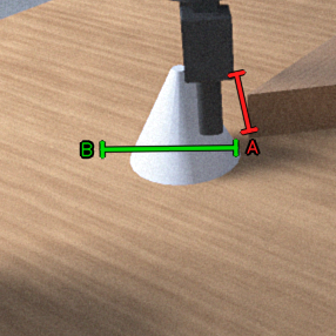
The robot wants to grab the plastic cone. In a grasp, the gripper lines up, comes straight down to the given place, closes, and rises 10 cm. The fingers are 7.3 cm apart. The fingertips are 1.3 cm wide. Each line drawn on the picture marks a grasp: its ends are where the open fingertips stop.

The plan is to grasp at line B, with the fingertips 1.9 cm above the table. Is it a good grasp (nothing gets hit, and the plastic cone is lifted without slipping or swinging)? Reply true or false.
false
